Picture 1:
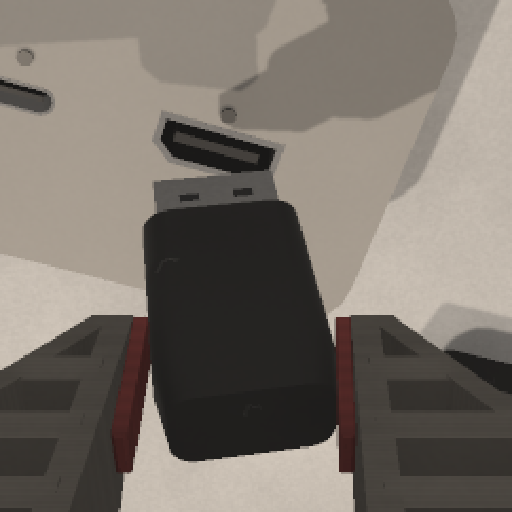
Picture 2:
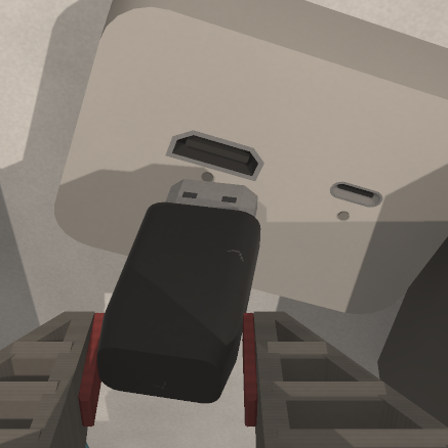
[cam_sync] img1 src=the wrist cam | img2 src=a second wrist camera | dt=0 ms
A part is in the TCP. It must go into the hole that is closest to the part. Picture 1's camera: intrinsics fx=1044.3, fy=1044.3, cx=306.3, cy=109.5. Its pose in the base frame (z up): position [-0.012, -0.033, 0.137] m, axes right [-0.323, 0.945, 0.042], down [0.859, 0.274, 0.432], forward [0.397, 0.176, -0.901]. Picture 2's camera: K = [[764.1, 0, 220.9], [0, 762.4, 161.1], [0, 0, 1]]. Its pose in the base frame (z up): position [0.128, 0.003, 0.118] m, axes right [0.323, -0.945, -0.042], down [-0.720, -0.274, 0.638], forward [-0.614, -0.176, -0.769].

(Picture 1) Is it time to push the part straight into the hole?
Not yet. Tilt the part's back end 8° left and 4° to the near side, pivoting on its tip. Twist it 19° clockwise, as seen from its back end. Then guide it straight in.
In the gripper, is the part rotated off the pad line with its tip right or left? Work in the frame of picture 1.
left
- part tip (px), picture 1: (213, 190)
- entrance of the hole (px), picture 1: (216, 150)
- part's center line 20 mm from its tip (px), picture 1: (232, 298)
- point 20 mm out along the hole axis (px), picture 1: (209, 235)
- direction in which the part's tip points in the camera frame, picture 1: [-0.17, -0.50, 0.85]
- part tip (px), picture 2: (214, 192)
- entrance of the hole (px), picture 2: (217, 154)
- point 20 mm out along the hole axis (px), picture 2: (210, 238)
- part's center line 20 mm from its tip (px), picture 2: (188, 278)
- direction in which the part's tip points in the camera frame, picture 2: [0.17, -0.56, 0.81]
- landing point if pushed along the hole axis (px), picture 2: (217, 153)
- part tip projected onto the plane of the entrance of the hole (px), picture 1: (216, 151)
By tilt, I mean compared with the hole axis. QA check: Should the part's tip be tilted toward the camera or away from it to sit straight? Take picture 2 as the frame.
The tip should be tilted 4° toward the camera.
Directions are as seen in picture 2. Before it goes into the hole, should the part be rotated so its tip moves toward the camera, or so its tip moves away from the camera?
It should be rotated so its tip moves toward the camera.
